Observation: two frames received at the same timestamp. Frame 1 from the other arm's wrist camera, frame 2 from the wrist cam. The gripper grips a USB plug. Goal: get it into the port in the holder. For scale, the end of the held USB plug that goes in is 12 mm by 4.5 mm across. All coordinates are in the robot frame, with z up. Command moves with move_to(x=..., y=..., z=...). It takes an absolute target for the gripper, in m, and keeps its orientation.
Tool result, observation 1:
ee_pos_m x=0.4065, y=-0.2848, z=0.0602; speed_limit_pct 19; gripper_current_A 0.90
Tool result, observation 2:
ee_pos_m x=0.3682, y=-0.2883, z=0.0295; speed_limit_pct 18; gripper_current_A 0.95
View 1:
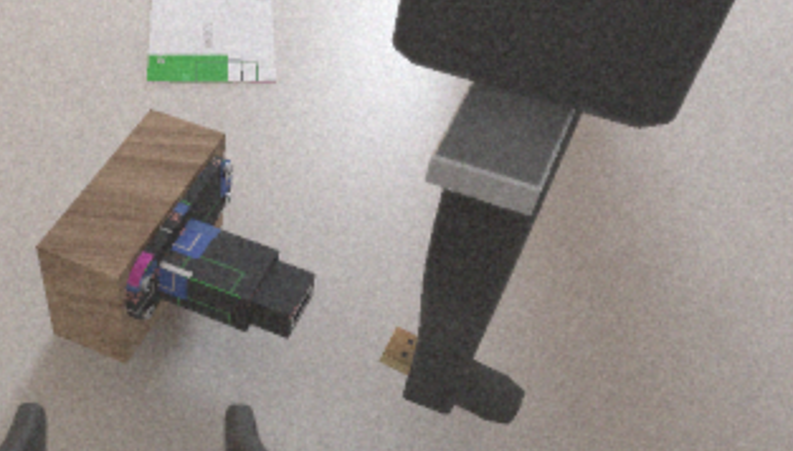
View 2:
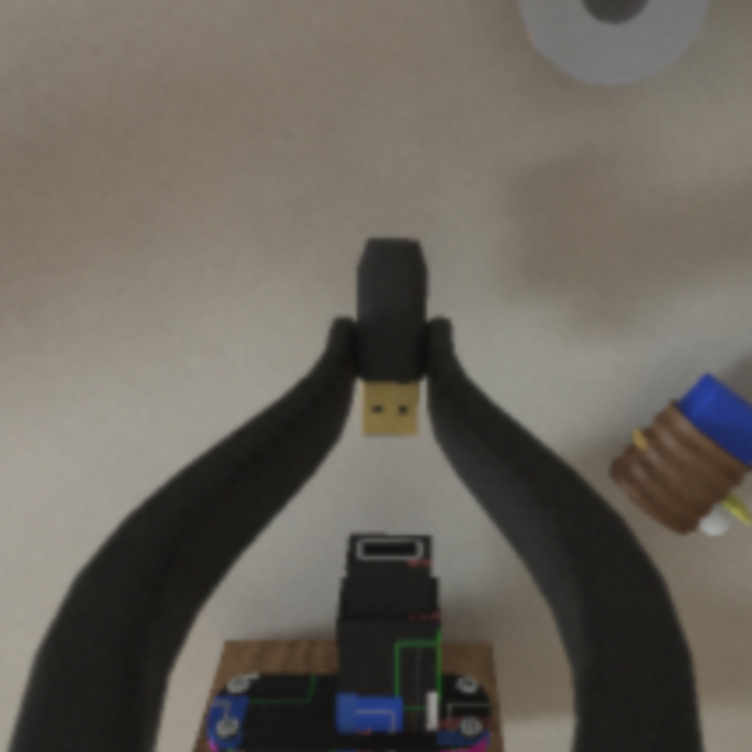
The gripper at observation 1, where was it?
x=0.4065, y=-0.2848, z=0.0602
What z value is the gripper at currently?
0.0295
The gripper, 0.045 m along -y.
move_to(x=0.3682, y=-0.3333, z=0.0295)
